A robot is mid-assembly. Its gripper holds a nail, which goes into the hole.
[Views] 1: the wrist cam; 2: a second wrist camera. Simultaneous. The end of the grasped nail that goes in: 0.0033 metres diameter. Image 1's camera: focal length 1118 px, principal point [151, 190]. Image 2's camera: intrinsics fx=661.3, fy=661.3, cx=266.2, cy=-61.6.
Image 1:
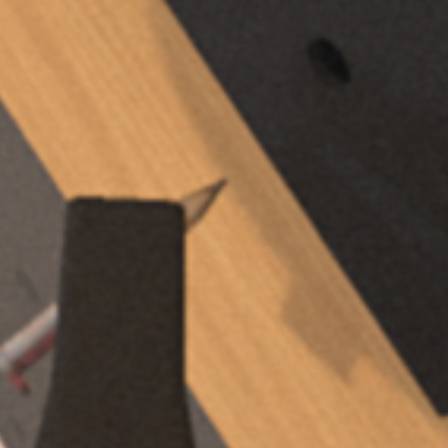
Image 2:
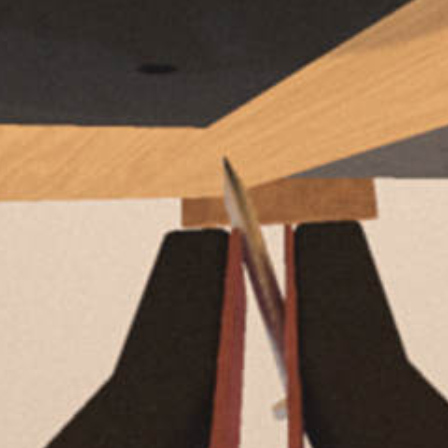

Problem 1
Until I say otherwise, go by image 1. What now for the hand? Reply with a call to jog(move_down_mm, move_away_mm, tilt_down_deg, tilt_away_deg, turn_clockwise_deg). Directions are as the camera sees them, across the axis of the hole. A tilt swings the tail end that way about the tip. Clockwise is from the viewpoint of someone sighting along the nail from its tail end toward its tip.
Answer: jog(-4.2, -8.0, -7, -15, 0)
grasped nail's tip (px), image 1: [225, 180]
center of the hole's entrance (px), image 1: [328, 64]
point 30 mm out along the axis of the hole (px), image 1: [85, 217]
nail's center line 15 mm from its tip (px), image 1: [111, 276]
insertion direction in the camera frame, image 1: [0.77, -0.49, 0.40]
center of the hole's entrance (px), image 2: [157, 69]
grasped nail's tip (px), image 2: [224, 156]
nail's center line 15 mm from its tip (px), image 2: [262, 276]
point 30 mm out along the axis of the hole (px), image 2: [153, 314]
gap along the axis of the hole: 12.3 mm
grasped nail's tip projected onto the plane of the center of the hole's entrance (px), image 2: [221, 64]
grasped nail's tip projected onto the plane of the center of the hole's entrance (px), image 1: [313, 122]
